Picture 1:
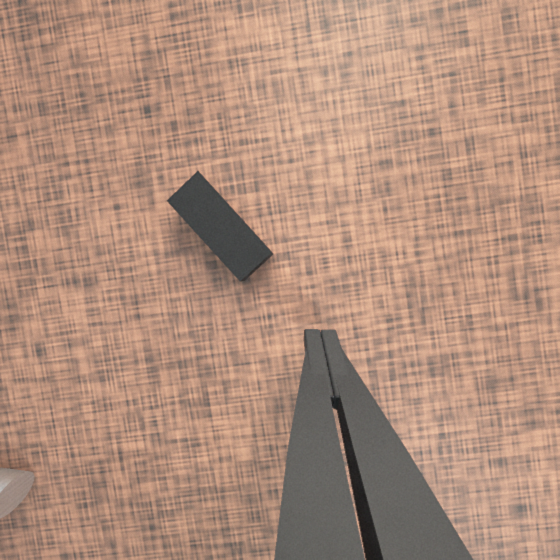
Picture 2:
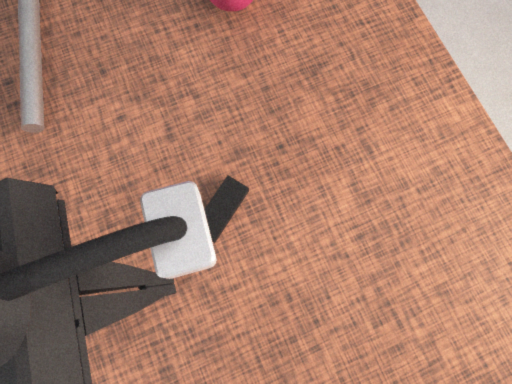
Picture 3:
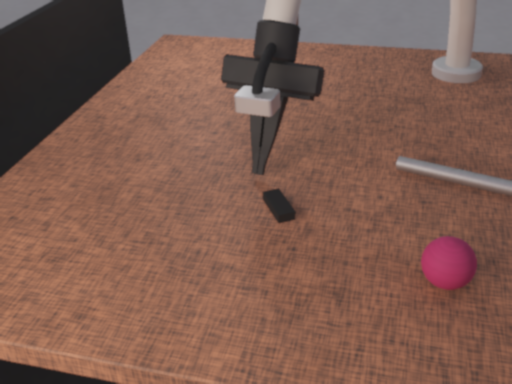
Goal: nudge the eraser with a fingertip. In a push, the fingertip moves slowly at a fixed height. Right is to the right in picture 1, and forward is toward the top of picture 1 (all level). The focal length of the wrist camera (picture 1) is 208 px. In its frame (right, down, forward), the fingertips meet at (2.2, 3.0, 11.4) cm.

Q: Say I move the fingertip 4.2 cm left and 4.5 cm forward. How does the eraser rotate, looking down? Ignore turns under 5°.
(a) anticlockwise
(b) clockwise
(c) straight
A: c
